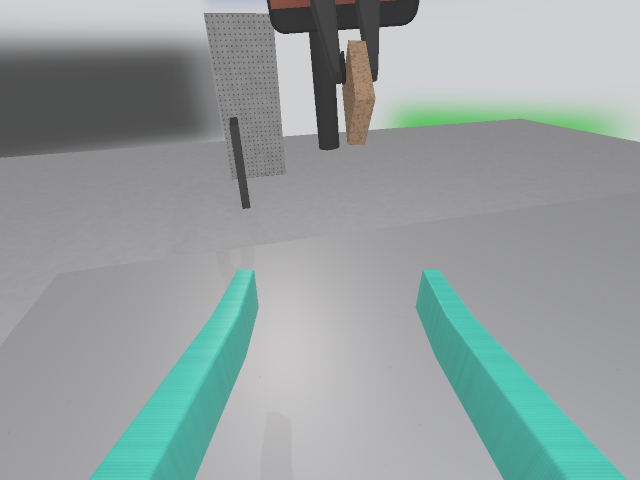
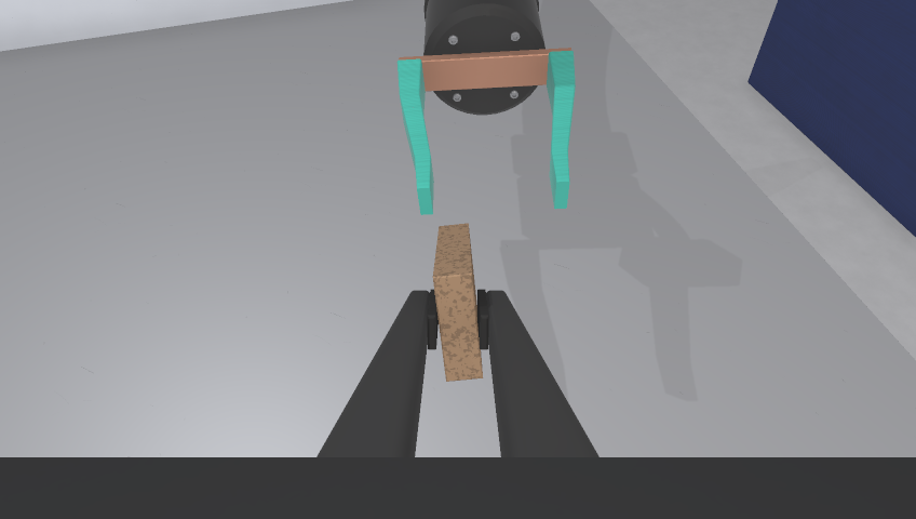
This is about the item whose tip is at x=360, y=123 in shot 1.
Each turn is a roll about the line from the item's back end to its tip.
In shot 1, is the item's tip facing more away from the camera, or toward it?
Toward
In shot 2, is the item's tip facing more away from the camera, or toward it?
Away
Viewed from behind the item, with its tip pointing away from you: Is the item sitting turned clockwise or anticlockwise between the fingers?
Anticlockwise
